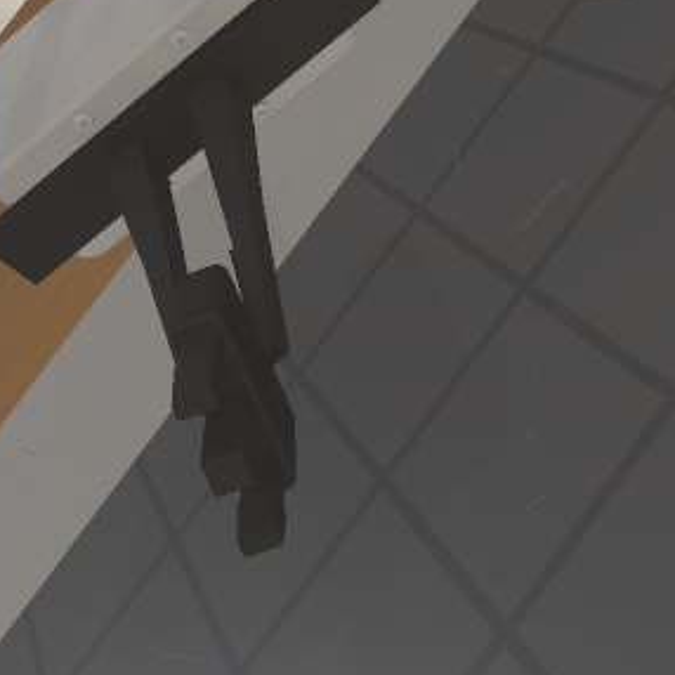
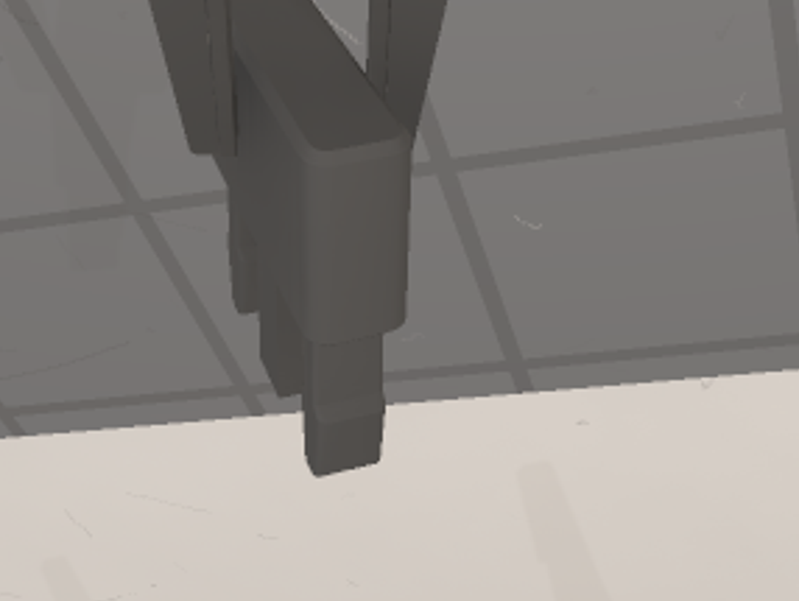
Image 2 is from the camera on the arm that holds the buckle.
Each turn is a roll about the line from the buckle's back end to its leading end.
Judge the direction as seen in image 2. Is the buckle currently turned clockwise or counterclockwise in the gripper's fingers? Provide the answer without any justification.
counterclockwise

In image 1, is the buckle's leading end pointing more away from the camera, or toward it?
toward

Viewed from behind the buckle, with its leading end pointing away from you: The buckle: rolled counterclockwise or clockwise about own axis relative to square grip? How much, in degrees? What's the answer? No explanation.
counterclockwise, 19°
